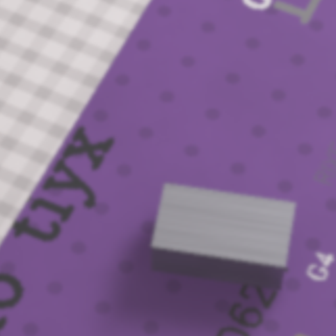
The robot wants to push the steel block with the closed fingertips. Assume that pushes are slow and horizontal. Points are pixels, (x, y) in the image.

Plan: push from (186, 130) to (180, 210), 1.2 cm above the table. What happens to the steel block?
It slides, and turns counterclockwise by about 25° (seen from above).
